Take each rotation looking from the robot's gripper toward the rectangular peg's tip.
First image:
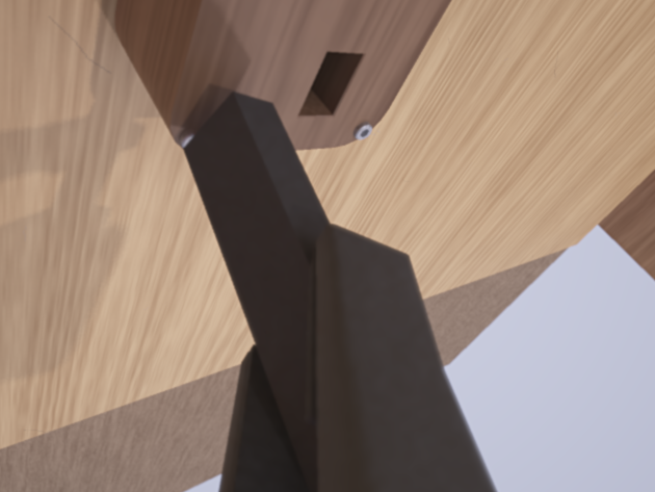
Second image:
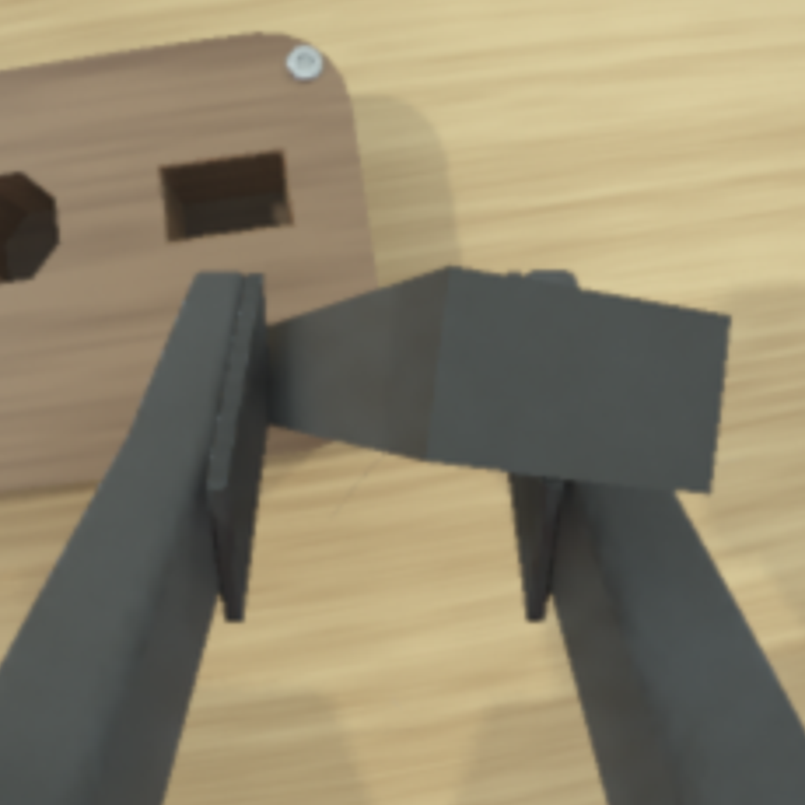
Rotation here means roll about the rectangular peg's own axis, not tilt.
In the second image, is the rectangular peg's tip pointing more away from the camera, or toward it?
away

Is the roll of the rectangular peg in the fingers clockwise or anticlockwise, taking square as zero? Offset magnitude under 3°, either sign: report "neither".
clockwise
